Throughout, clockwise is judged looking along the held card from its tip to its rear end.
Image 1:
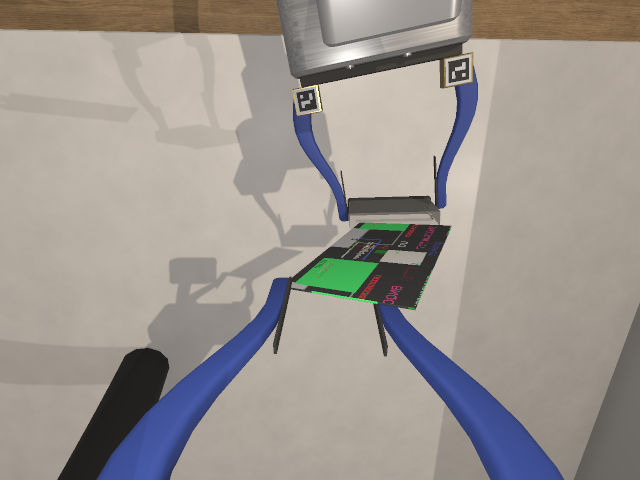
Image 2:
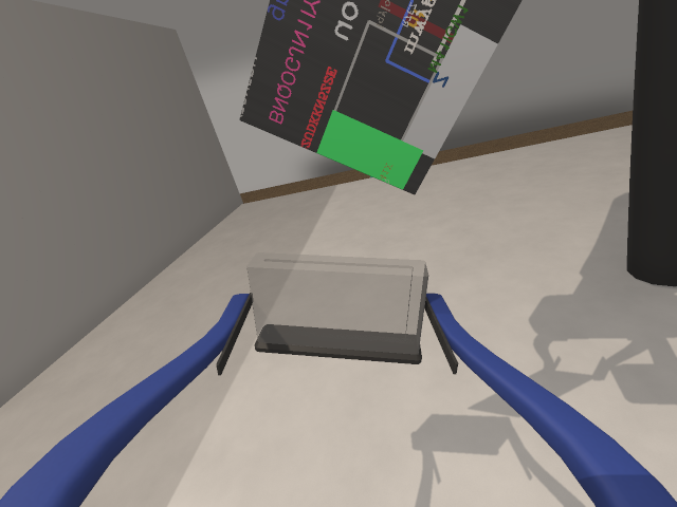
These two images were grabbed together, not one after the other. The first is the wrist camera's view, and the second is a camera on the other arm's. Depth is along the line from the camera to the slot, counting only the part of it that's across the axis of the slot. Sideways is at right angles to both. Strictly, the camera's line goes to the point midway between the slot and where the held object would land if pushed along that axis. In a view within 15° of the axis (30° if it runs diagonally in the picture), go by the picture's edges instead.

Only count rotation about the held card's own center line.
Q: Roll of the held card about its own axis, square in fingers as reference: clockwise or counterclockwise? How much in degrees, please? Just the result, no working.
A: 8° clockwise
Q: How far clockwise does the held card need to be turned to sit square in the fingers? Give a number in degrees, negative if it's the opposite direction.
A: -8
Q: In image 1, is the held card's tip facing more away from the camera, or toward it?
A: Away
